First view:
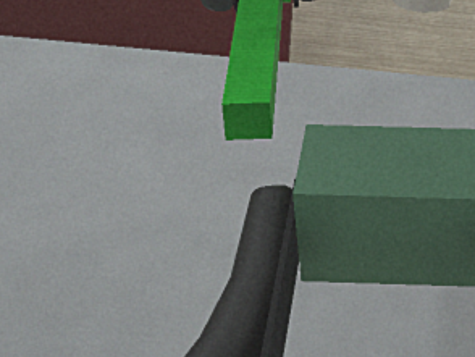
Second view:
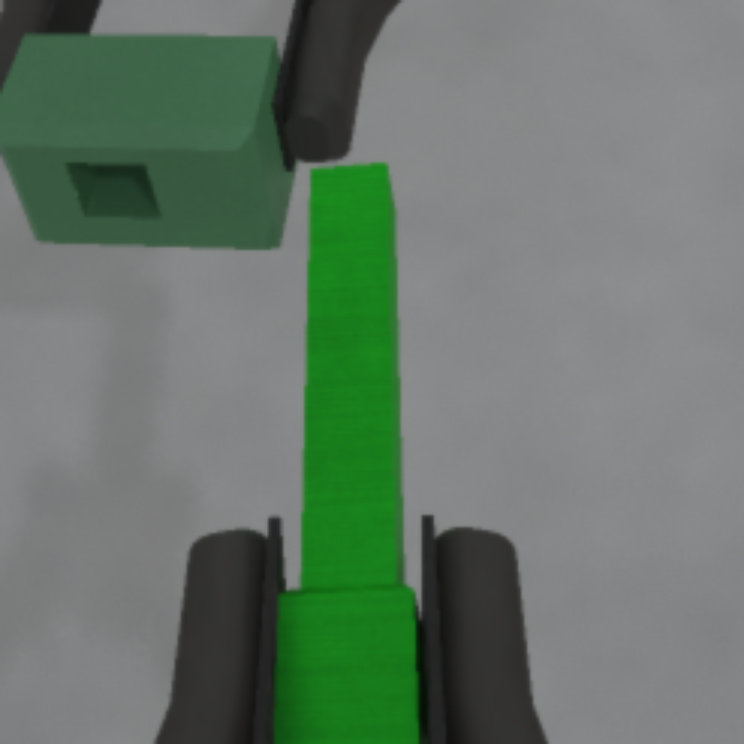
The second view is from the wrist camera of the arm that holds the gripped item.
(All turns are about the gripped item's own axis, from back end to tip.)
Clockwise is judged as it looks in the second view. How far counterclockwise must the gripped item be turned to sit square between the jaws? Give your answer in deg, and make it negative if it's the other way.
-6.0

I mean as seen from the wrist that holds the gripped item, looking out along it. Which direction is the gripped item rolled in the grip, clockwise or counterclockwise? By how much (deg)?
6.0° counterclockwise
